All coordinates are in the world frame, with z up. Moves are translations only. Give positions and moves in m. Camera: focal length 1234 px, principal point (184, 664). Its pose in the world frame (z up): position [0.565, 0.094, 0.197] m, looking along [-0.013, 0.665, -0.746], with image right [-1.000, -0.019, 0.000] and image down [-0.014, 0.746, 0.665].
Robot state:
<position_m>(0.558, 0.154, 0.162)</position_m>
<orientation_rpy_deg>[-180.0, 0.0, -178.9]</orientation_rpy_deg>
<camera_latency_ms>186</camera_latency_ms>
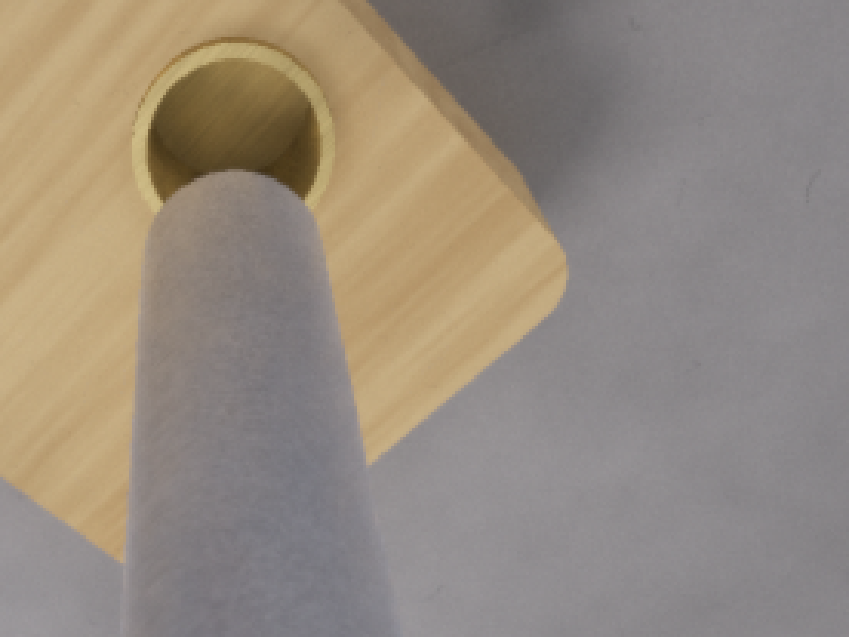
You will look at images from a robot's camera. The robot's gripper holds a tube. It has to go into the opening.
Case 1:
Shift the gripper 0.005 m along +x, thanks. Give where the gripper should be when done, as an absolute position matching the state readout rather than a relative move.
(0.563, 0.154, 0.162)
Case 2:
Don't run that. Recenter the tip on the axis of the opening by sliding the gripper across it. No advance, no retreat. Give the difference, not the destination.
(-0.001, -0.001, 0.000)
